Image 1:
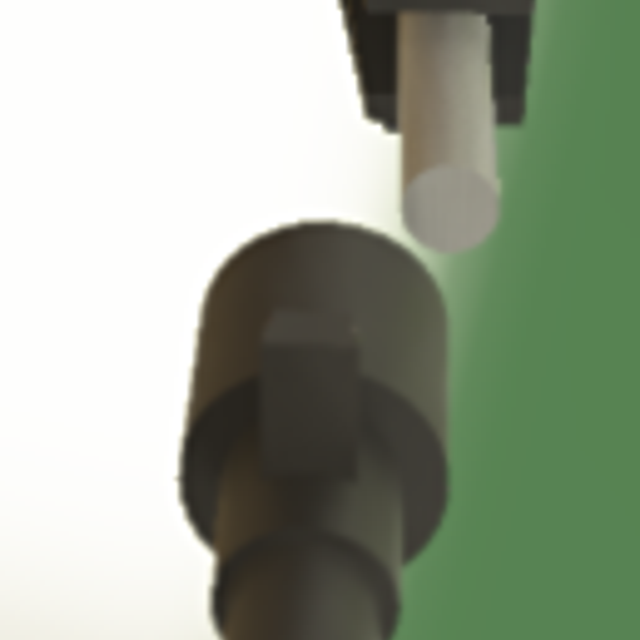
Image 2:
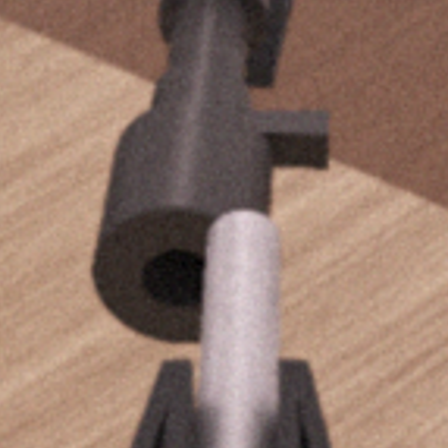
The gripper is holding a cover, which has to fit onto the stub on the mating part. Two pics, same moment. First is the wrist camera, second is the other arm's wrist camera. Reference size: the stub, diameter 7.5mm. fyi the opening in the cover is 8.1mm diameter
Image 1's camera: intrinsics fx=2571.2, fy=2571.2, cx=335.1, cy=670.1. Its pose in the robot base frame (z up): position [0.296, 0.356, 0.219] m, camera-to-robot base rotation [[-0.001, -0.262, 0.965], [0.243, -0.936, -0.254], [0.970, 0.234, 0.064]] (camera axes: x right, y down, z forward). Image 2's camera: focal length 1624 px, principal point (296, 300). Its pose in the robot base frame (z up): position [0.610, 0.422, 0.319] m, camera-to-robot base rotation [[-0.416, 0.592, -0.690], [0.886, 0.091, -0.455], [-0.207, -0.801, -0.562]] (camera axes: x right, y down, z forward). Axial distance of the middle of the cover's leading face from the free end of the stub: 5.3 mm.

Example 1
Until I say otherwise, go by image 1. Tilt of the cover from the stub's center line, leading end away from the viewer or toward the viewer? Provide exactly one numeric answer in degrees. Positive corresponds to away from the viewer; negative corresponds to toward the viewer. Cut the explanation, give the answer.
1
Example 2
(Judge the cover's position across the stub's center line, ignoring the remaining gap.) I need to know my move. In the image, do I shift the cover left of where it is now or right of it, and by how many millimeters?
Right of it, 9.6 mm
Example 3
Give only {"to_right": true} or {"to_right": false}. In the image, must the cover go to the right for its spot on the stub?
{"to_right": true}
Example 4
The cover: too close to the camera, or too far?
Too far
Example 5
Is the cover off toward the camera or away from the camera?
away from the camera
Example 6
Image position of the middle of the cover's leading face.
(322, 328)
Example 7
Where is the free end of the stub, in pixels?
(449, 209)
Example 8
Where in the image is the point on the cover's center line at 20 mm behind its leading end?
(312, 476)
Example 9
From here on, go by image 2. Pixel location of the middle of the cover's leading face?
(178, 279)
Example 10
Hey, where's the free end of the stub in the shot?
(244, 240)
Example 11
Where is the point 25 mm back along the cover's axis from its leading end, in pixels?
(195, 149)
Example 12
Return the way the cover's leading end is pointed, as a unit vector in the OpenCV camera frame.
[-0.03, 0.63, -0.77]
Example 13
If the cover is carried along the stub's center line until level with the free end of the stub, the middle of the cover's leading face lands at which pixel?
(176, 310)
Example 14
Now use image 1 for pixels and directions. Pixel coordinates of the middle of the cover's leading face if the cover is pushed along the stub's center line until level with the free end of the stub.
(323, 292)
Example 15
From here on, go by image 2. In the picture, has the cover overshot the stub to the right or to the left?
It has overshot to the left.
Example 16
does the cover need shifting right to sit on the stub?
yes
